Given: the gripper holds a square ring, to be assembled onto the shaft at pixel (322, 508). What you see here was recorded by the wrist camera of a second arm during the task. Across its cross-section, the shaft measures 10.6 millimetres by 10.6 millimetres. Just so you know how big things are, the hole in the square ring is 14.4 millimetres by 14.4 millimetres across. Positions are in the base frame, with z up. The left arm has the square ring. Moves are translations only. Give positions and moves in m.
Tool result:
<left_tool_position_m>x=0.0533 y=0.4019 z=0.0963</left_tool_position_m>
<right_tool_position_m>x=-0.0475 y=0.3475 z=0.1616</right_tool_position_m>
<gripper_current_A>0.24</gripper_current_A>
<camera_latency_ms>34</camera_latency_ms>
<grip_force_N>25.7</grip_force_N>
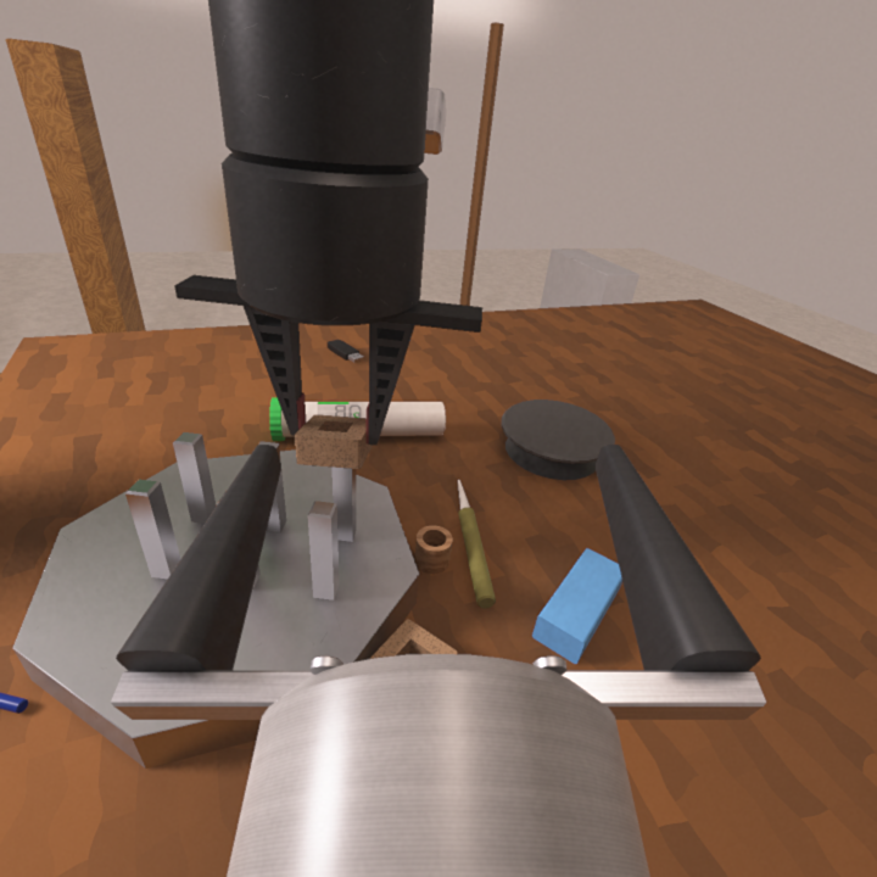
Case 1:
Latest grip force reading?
25.7 N

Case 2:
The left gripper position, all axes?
x=0.0533 y=0.4019 z=0.0963

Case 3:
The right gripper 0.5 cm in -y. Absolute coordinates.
x=-0.0475 y=0.3425 z=0.1616
